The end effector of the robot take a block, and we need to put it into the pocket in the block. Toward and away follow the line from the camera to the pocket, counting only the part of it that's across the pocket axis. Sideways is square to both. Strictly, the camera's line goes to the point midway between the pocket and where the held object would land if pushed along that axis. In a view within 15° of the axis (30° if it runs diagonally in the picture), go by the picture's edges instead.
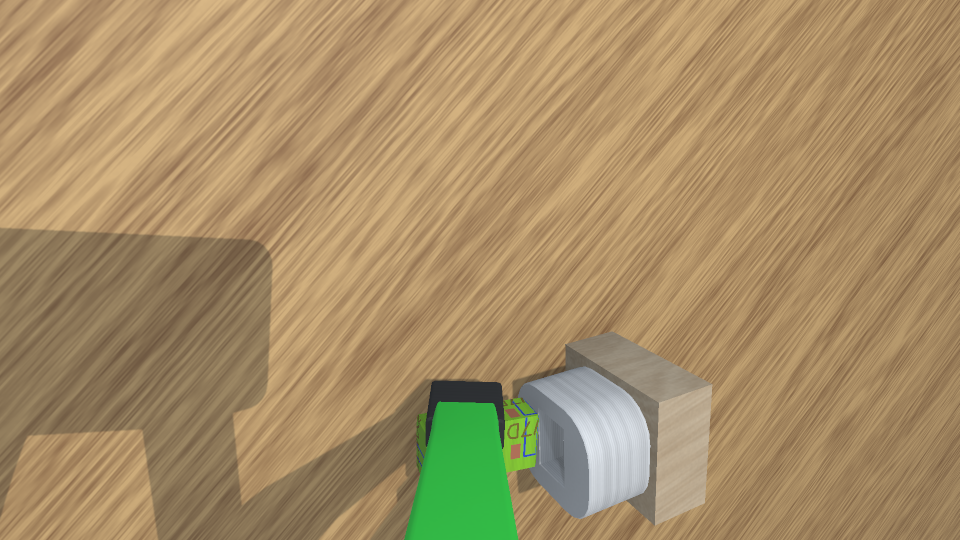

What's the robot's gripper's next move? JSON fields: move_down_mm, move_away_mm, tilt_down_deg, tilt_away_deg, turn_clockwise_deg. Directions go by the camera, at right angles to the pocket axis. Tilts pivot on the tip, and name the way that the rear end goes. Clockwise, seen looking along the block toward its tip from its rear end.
{"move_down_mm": 5.4, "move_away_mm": -3.7, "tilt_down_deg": 7, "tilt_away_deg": -1, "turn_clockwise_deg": -2}
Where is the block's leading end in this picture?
(530, 431)
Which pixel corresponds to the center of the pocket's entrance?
(551, 447)
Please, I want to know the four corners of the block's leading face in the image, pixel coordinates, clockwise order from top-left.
(524, 399), (539, 415), (535, 463), (521, 445)
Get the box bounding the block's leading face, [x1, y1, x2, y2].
[521, 399, 539, 463]
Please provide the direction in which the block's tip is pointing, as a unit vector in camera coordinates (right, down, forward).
[0.93, -0.07, 0.36]
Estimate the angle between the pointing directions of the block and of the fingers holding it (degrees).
69 degrees
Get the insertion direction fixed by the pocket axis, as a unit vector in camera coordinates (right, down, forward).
[0.90, -0.18, 0.40]
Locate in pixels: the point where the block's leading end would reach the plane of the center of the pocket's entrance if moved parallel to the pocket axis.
(537, 428)
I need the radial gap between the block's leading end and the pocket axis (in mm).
6.6 mm
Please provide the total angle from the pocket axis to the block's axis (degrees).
7 degrees
